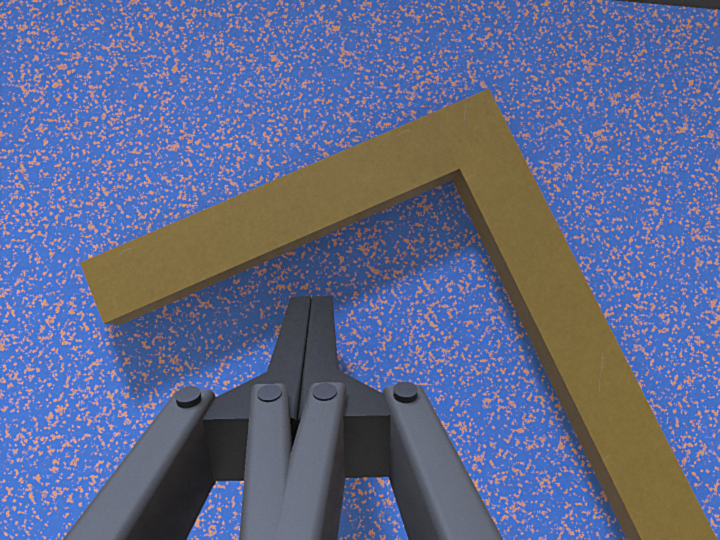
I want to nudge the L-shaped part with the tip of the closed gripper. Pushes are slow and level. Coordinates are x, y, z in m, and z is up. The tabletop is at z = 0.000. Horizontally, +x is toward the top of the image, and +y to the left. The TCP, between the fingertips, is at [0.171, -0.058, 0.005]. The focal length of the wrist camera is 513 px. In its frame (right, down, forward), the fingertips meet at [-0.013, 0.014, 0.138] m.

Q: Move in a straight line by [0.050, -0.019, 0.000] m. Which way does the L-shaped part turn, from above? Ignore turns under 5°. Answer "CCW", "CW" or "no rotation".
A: CW
